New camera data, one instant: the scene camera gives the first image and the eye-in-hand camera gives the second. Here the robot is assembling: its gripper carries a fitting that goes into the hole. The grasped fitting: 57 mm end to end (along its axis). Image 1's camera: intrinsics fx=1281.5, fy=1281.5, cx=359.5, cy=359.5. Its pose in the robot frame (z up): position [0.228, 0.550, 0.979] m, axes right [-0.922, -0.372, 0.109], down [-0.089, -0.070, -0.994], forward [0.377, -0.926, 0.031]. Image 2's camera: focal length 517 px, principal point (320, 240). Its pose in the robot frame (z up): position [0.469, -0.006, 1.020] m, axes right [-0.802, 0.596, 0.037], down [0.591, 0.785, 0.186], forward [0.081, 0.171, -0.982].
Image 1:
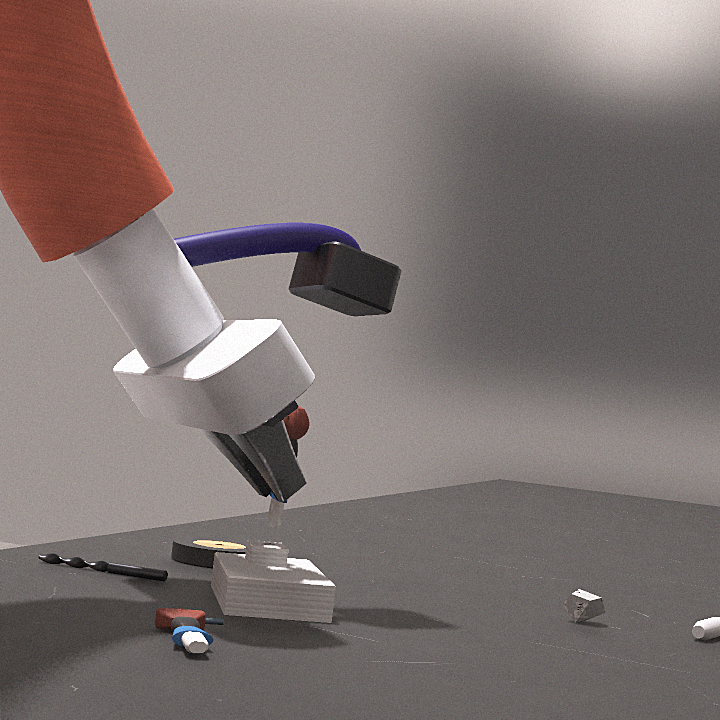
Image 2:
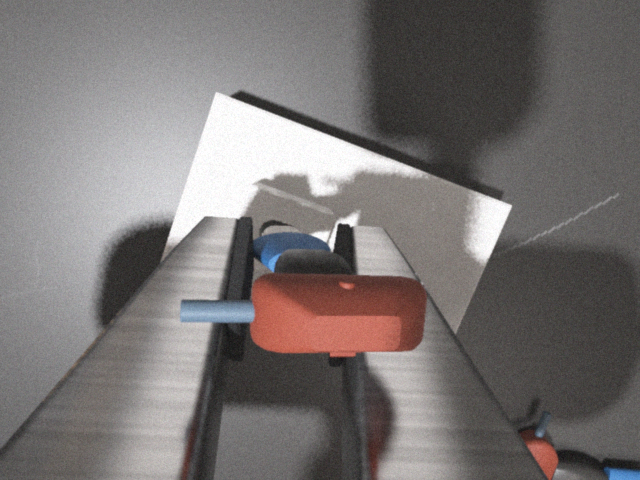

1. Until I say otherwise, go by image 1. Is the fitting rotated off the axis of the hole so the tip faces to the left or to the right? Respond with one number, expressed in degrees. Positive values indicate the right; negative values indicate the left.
-5
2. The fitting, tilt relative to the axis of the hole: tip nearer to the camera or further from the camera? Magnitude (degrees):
Further, 8°
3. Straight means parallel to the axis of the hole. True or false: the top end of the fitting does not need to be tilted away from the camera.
False
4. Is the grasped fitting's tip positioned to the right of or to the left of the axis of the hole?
Right
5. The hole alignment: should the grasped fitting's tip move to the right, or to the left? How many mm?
Left, 1.5 mm
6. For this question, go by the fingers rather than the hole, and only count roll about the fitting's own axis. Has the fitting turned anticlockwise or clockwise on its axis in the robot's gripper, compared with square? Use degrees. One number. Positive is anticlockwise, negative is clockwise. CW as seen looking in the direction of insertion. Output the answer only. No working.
0
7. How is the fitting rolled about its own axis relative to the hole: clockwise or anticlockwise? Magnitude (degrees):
Anticlockwise, 16°
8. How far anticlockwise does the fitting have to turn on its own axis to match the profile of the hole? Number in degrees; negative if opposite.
-16
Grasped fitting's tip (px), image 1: (272, 525)
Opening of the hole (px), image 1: (267, 543)
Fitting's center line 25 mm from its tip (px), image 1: (283, 474)
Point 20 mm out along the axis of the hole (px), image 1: (272, 501)
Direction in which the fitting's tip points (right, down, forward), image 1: [-0.21, 0.97, 0.10]
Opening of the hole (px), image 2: (279, 236)
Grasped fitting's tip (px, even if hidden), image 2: (280, 237)
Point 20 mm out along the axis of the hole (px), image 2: (275, 256)
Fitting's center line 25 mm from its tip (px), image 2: (301, 263)
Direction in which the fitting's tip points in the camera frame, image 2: [-0.20, -0.17, 0.96]
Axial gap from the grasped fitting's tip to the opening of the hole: 8.6 mm
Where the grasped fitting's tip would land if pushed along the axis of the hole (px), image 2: (281, 230)
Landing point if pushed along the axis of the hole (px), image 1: (270, 544)
